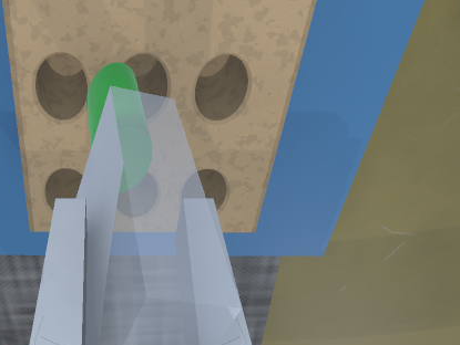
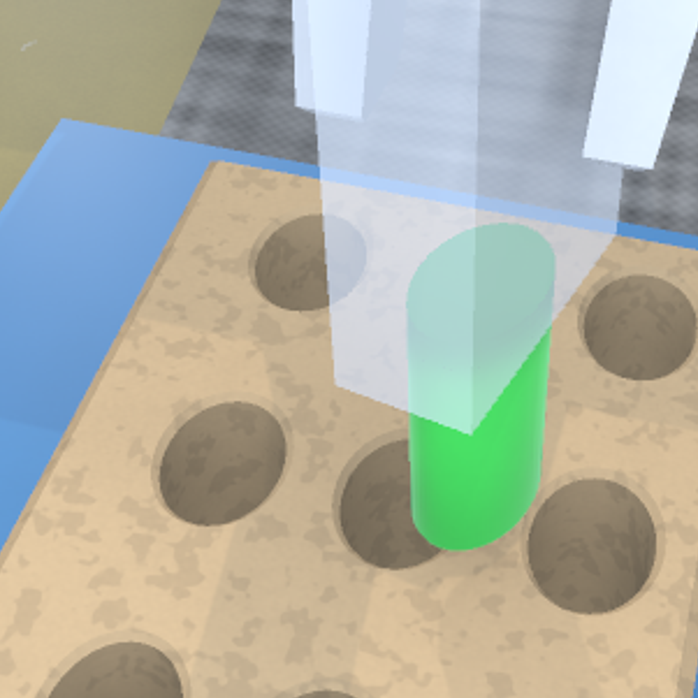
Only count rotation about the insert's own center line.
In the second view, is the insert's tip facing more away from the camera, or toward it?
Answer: Away
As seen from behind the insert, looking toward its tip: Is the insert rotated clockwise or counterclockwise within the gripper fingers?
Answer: Clockwise
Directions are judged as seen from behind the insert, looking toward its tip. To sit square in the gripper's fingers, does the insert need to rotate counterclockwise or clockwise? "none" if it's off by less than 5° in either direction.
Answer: Counterclockwise
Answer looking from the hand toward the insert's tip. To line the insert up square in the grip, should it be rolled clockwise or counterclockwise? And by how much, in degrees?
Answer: 15° counterclockwise
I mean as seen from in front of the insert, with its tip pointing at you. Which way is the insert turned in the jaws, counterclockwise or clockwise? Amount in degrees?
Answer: 15° counterclockwise
